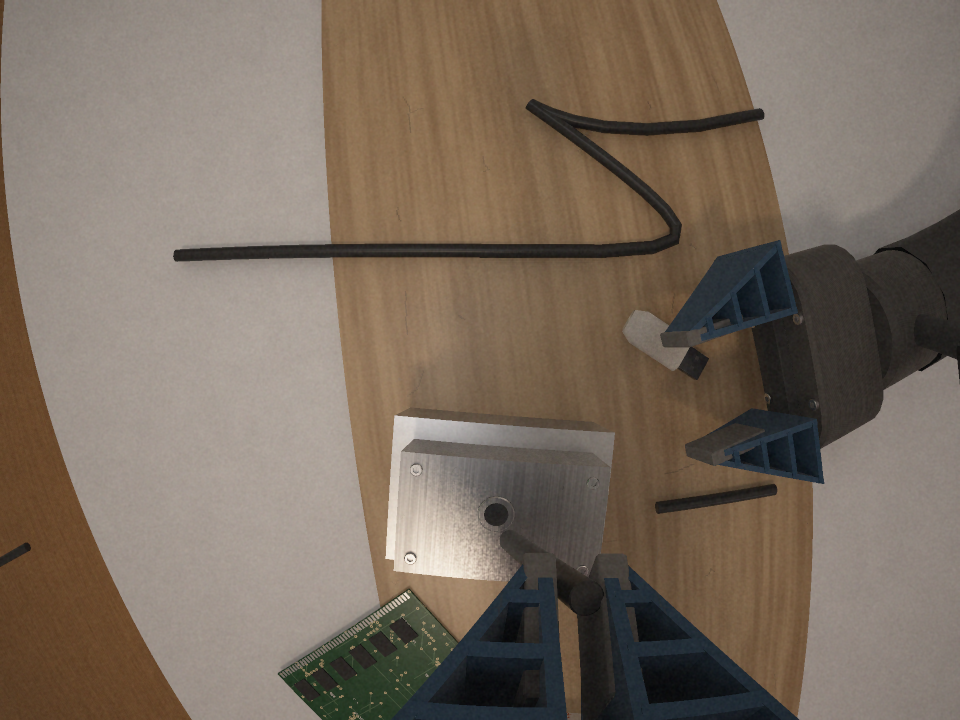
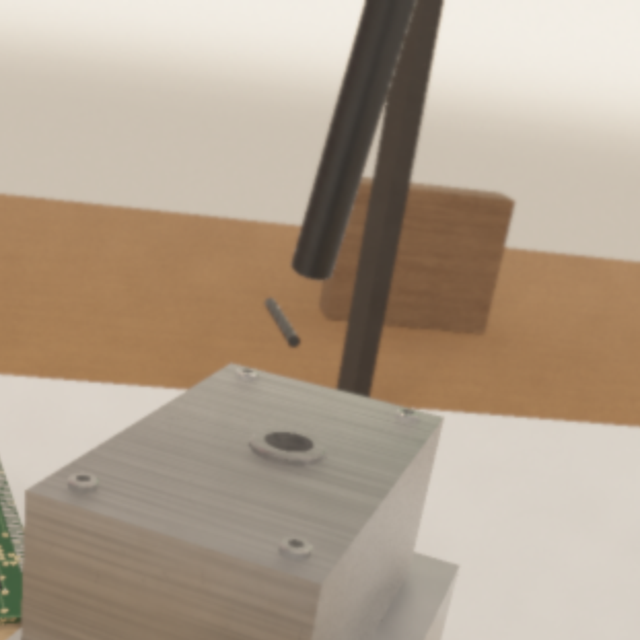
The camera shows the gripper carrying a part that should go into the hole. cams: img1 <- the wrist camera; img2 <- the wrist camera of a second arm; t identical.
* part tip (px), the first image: (509, 540)
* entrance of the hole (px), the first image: (496, 514)
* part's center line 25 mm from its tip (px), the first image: (530, 556)
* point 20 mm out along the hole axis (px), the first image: (497, 533)
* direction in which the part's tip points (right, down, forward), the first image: [-0.12, 0.20, 0.97]
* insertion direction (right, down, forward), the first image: [0.03, 0.03, 1.00]
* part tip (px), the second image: (310, 271)
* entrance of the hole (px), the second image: (288, 441)
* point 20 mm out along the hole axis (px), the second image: (308, 316)
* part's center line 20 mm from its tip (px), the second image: (352, 129)
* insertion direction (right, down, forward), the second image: [-0.12, 0.89, 0.44]
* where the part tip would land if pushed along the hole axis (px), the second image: (283, 449)
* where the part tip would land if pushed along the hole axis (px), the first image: (506, 514)
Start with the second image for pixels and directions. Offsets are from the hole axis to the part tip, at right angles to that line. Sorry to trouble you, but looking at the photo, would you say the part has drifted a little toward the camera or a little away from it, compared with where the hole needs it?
toward
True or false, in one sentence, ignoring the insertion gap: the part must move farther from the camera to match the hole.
True, it must move farther from the camera.
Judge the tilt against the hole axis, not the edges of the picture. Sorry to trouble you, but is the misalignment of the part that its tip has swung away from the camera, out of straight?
Yes
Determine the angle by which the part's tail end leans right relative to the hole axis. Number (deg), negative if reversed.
7
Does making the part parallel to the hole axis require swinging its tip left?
no
